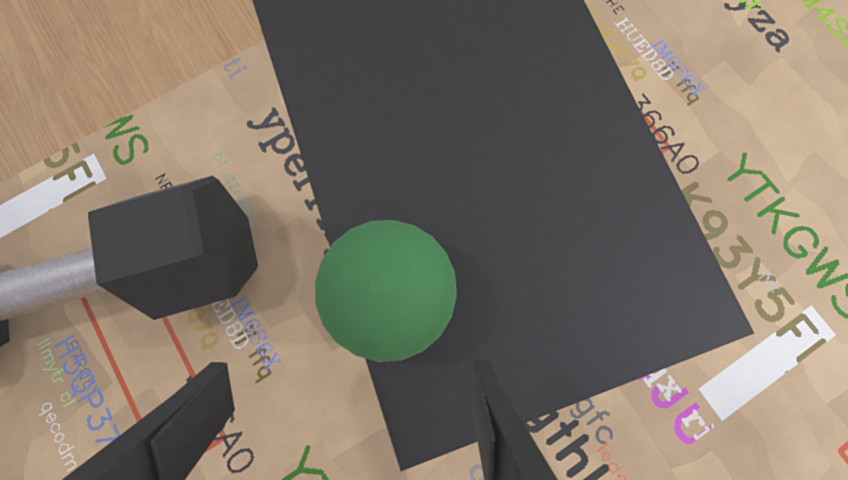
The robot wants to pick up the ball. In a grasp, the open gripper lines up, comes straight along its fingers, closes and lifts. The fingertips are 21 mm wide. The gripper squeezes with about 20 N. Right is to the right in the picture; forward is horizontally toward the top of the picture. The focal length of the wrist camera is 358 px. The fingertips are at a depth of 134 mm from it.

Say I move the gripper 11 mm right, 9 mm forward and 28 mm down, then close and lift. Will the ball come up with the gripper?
No.

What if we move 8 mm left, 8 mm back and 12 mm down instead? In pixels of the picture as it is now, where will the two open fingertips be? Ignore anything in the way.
[227, 401] and [449, 399]

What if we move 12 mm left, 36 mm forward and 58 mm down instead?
[273, 295] and [435, 293]
